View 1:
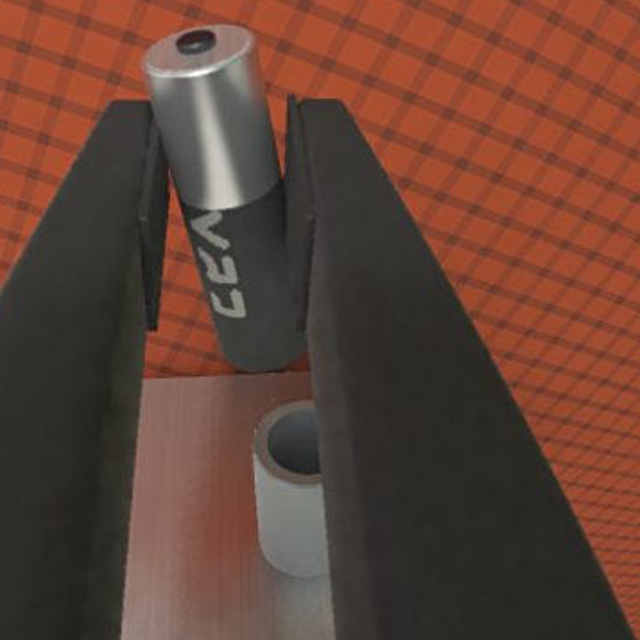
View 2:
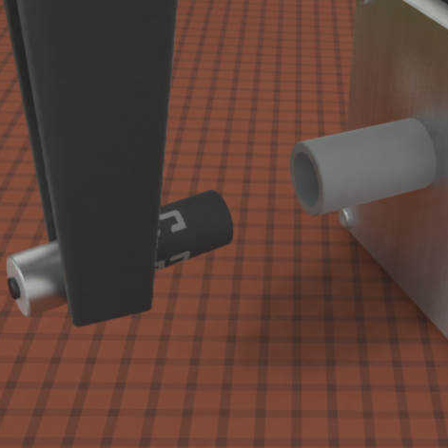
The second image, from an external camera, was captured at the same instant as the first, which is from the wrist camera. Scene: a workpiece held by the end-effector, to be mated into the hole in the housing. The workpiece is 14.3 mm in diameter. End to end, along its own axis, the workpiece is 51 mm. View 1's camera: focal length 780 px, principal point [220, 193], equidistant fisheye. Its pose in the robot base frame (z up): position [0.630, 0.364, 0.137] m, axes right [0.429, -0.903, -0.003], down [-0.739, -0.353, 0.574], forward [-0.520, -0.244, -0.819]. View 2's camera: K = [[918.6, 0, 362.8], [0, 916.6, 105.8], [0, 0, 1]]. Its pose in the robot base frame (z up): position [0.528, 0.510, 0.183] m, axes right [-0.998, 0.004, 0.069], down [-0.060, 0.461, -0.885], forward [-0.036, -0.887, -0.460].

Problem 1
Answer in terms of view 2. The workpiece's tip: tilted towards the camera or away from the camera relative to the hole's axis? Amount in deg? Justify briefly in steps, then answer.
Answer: If it were straight, the workpiece would be seen about 72° from end-on
It's seen about 67° from end-on
Its tail end leans 72 - 67 = 5° towards the camera, so its tip points away from the camera
Answer: Away, 5°
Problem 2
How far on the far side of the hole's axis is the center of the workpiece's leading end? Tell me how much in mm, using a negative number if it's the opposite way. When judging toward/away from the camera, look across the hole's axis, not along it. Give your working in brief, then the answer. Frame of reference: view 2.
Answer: View 2: tip at [220, 216], hole at [305, 179]
View 1: tip at [265, 339], hole at [308, 441]
Let g be the gap along the axis, d the offset away from view 2's camera, and s the offset downward in view 2
s ≈ 4.2 mm
In view 2 it looks 22.6 mm out along the axis: 0.92 g + 0.4 d = 22.6
In view 1 it looks -6.8 mm across the axis (right is positive): 0.76 d - 0.65 s = -6.8
Solving: g = 26.9 mm, d = -5.4 mm
Answer: -5.4
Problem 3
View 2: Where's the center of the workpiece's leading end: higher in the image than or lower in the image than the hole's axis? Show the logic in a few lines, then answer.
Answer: Tip at [220, 216], hole at [305, 179]
Gap along the axis ≈ 27.1 mm
Pushed straight in, it lands at [317, 192]
Its miss has a component of 15.8 px down in the image
Scale that way ≈ 3.79 px/mm
Offset = 15.8 / 3.79 = 4.2 mm
Answer: Lower
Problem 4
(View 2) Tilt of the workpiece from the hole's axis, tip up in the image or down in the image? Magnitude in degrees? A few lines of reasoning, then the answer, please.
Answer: Tip at [220, 216]
50 mm back along its center line: [16, 287]
If it were straight, that would be at [8, 269]
The difference has a component of 19.0 px down in the image
At about 4.56 px/mm, that's 19.0 / 4.56 = 4.2 mm
Its tail end leans asin(4.2 / 50) = 5° that way, so its tip points up in the image
Answer: Up, 5°
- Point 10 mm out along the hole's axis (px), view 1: [308, 406]
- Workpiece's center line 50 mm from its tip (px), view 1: [197, 46]
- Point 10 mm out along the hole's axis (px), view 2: [271, 187]
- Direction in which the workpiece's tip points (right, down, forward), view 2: [0.80, -0.24, 0.55]
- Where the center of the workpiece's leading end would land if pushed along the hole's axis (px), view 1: [270, 442]
